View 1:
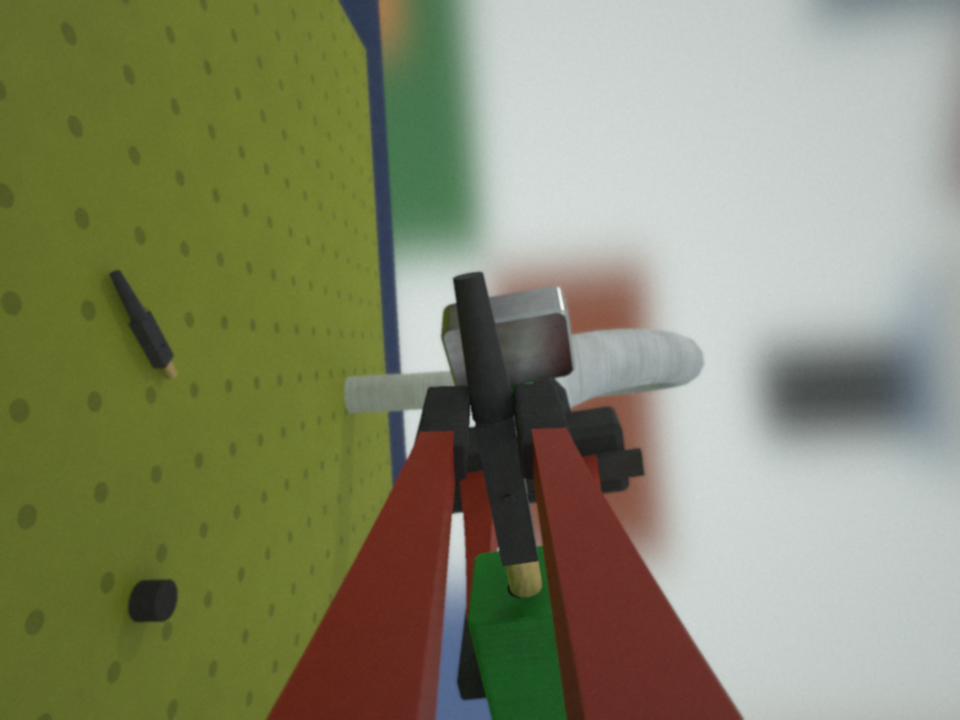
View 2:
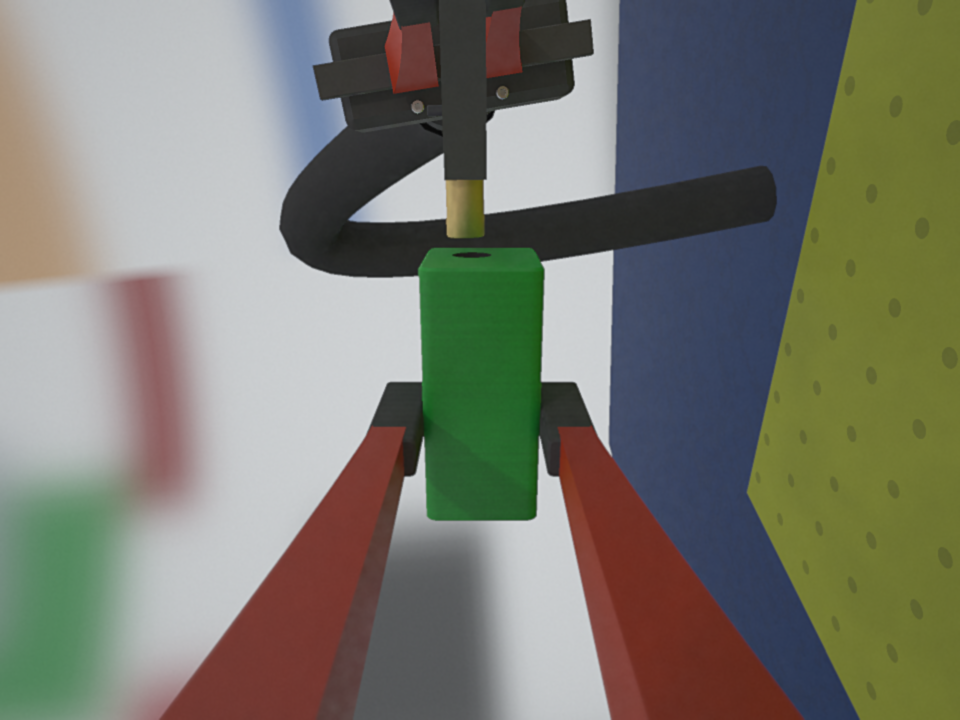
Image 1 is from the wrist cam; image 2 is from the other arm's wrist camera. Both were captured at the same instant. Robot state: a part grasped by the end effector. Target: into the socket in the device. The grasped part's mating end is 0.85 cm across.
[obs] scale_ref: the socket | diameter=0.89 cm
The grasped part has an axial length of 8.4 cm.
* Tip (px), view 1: (526, 587)
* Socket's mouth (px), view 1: (523, 586)
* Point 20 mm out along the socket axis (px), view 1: (510, 524)
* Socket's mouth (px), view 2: (471, 254)
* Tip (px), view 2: (465, 235)
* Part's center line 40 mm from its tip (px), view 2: (462, 39)
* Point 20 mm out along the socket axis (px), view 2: (471, 160)
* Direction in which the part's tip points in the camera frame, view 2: [0.01, 0.95, 0.32]
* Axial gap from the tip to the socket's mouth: 4 mm
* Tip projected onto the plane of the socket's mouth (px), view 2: (465, 251)
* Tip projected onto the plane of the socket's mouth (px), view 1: (528, 598)
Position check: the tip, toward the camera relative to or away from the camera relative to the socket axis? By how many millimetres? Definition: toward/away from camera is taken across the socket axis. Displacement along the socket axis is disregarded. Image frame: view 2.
Away, 5 mm
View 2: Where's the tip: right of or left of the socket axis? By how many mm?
Left, 1 mm
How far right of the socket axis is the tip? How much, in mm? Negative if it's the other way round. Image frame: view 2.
-1
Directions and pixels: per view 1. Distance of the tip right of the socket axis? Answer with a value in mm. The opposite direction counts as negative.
1
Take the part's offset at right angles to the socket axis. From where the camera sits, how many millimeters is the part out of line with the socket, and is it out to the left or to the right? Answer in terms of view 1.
1 mm, to the right
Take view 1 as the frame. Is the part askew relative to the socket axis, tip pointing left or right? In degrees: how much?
Left, 1°
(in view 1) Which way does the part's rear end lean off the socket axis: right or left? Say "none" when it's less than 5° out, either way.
none
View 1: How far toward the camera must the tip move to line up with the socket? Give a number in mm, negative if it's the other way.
-5
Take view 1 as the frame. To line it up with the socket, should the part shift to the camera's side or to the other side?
the other side
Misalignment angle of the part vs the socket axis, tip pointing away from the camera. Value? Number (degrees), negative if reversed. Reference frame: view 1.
0
